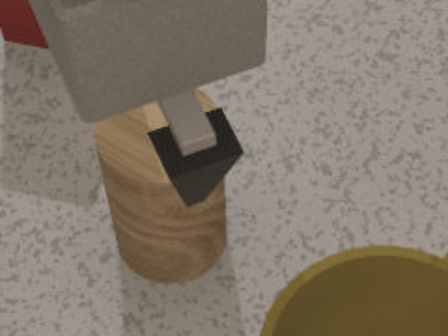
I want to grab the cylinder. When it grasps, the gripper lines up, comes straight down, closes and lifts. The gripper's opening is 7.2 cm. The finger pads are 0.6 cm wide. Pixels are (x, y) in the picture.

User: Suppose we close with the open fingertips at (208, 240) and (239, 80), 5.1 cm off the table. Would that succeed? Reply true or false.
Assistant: false
